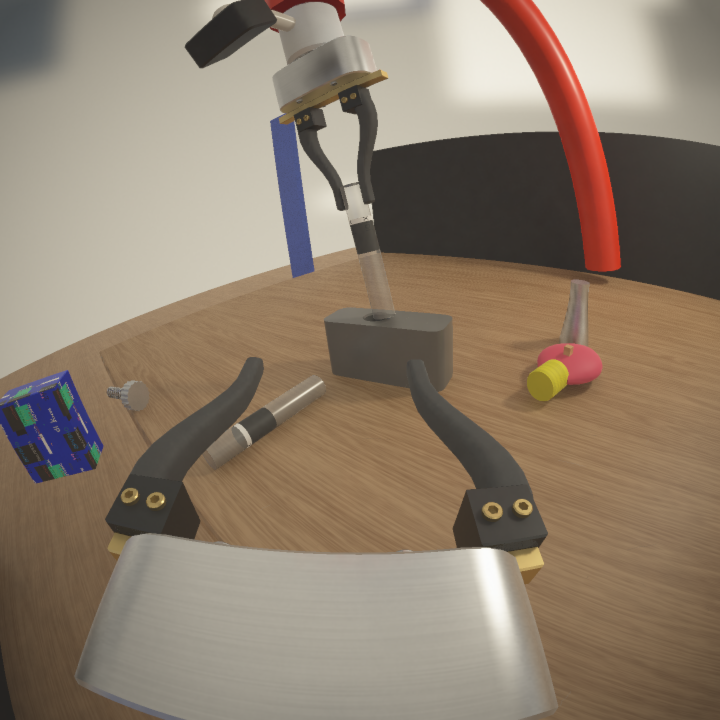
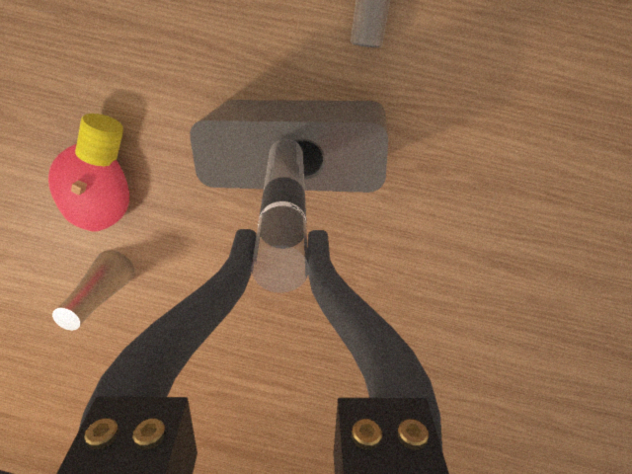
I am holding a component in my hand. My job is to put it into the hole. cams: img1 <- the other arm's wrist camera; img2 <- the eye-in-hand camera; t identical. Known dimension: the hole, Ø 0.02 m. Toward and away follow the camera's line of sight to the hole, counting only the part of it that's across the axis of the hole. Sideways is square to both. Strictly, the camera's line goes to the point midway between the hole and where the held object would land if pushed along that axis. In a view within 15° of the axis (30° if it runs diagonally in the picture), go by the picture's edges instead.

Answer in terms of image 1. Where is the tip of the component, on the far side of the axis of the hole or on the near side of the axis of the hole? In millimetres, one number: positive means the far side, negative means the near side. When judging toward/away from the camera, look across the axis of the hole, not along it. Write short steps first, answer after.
Image 1: tip at (384, 317), hole at (376, 316)
Image 2: tip at (286, 154), hole at (304, 159)
Let g be the gap along the axis, d the offset away from image 1's camera, and s the offset to the right in image 1
s ≈ 7.0 mm
In image 1 it looks -1.0 mm out along the axis: 0.95 g + 0.32 d = -1.0
In image 2 it looks -10.1 mm across the axis (right is positive): 0.78 d - 0.62 s = -10.1
Solving: g = 1.4 mm, d = -7.4 mm
Final answer: -7.4

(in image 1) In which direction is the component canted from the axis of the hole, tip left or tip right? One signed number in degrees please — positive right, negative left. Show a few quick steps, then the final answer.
Tip at (384, 317)
50 mm back along its center line: (370, 257)
If it were straight, that would be at (379, 256)
The difference has a component of 9.1 px left
At about 1.28 px/mm, that's 9.1 / 1.28 = 7.1 mm
Its tail end leans asin(7.1 / 50) = 8° that way, so its tip points right
Final answer: 8

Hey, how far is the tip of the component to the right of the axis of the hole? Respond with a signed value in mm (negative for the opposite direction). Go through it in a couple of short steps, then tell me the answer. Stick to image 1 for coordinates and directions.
Tip at (384, 317), hole at (376, 316)
Gap along the axis ≈ 1.4 mm
Pushed straight in, it lands at (384, 318)
Its miss has a component of 8.5 px right
Scale that way ≈ 1.21 px/mm
Offset = 8.5 / 1.21 = 7.0 mm
Final answer: 7.0

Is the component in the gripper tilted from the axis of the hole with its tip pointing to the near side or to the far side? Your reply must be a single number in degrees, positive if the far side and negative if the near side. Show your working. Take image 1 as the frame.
If it were straight, the component would be seen about 71° from end-on
It's seen about 76° from end-on
Its tail end leans 76 - 71 = 5° to the far side, so its tip points to the near side
Final answer: -5
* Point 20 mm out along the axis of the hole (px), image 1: (373, 293)
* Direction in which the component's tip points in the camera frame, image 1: [0.25, 0.91, 0.34]
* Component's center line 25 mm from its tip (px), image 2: (285, 171)
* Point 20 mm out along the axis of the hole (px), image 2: (298, 172)
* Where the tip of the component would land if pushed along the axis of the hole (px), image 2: (286, 153)
